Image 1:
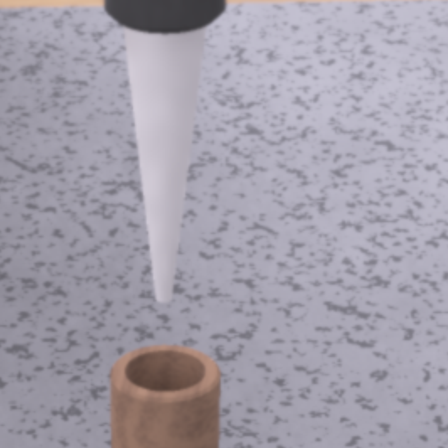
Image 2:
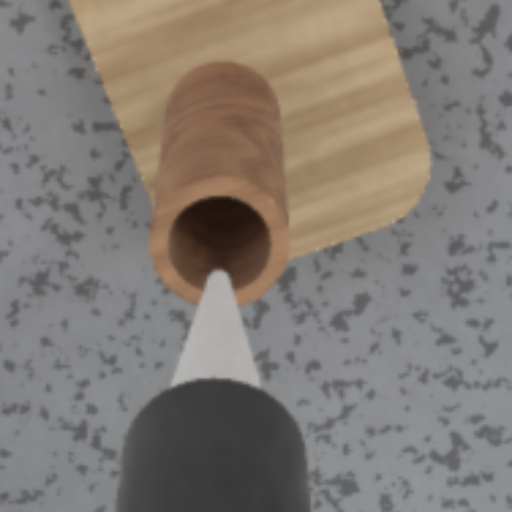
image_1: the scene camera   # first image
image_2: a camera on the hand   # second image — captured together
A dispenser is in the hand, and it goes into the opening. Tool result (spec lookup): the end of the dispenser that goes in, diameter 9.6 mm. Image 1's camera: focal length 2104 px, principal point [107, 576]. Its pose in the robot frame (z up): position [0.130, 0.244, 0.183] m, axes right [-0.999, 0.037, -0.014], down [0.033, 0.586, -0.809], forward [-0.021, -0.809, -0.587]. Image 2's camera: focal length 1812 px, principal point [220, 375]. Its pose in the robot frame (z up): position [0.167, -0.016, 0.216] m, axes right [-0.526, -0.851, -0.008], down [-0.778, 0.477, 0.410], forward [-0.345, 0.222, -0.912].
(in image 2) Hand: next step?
It's lined up and straight, so guide it straight in.
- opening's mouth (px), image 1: [165, 370]
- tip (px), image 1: [163, 298]
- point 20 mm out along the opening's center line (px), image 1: [165, 225]
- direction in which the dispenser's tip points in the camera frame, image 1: [0.01, 0.81, 0.59]
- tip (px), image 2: [218, 280]
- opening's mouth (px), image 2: [219, 245]
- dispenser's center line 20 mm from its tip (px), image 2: [216, 368]
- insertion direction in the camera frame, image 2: [0.01, -0.41, 0.91]
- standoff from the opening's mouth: 10.0 mm
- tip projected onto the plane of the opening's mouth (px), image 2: [219, 242]
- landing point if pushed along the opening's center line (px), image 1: [163, 370]
